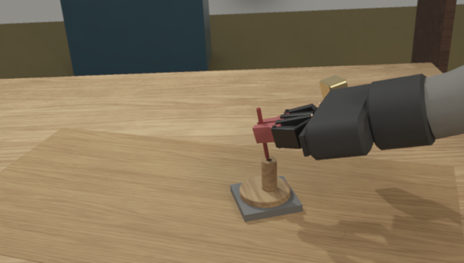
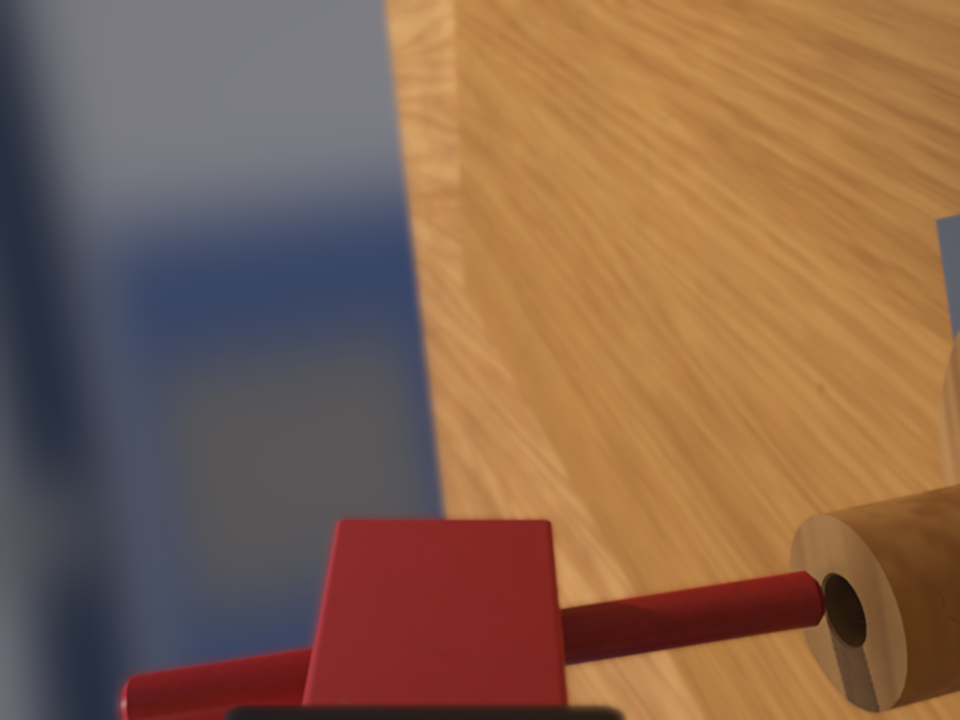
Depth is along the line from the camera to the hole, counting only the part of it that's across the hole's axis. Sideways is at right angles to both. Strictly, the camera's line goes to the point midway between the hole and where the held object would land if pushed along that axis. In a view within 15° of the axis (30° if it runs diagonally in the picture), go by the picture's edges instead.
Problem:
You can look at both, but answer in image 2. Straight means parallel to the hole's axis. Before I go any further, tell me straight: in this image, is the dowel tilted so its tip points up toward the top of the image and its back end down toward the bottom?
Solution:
No

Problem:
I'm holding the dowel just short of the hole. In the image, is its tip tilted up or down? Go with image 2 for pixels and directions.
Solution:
Down

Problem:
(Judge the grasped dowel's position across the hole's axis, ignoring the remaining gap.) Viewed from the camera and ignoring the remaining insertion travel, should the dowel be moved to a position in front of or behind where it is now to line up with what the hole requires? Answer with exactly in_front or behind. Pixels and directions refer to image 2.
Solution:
in_front

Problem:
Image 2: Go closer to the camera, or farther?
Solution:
Closer.

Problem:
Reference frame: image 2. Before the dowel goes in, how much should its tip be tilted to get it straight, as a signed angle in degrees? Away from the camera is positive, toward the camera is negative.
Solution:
+7.1°

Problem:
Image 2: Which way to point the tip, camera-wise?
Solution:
Away from the camera.

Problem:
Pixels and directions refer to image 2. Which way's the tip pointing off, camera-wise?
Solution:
Toward the camera.

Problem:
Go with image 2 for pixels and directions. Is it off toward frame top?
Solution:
Yes

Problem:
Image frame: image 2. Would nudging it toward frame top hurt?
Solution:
Yes
